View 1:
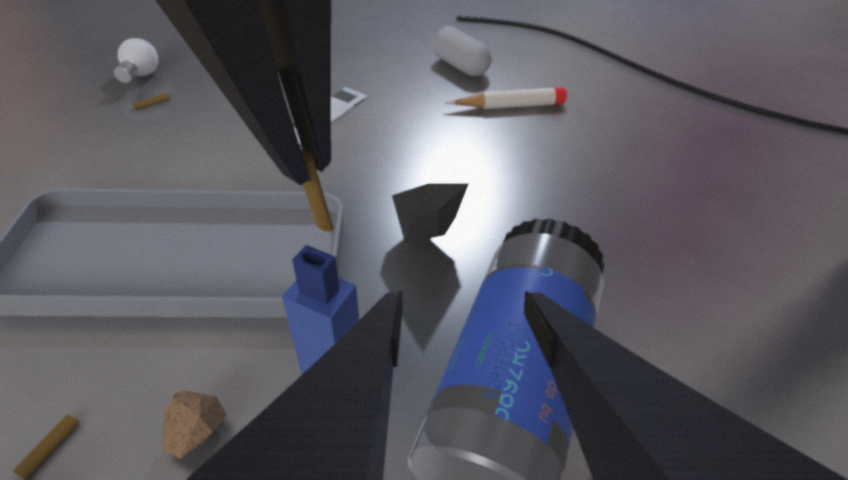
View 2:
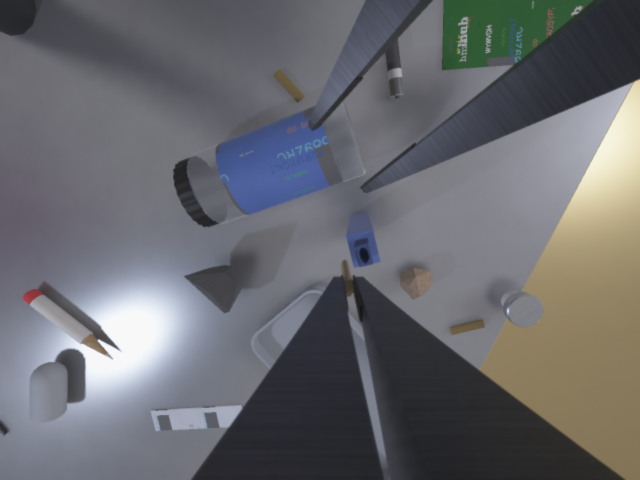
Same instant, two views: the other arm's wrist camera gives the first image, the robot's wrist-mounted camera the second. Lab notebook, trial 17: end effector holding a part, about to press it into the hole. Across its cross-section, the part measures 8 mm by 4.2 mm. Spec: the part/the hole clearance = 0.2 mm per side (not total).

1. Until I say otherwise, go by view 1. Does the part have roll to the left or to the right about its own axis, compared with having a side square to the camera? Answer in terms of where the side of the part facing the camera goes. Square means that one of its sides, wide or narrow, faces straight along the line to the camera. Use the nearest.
Right
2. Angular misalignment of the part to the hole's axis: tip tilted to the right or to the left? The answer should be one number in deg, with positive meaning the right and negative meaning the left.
7
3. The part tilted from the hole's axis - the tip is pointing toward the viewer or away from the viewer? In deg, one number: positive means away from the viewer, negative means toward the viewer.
0
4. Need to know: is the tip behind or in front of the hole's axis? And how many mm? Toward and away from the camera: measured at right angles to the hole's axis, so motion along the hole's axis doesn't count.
Behind, 10.1 mm
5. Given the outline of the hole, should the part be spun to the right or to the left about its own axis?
Right
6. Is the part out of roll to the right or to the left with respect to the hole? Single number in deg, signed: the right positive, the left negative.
-15
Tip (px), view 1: (324, 225)
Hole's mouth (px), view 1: (313, 257)
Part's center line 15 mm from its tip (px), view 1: (313, 191)
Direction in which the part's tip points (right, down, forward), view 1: [0.08, 0.67, 0.74]
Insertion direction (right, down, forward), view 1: [-0.03, 0.70, 0.71]
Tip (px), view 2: (344, 267)
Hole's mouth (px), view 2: (363, 255)
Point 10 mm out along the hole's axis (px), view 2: (364, 260)
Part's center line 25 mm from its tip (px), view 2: (348, 284)
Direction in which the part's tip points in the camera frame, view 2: [0.00, -0.26, 0.97]
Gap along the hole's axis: 4.0 mm
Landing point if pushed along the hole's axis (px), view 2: (344, 265)
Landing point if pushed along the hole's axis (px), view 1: (325, 233)
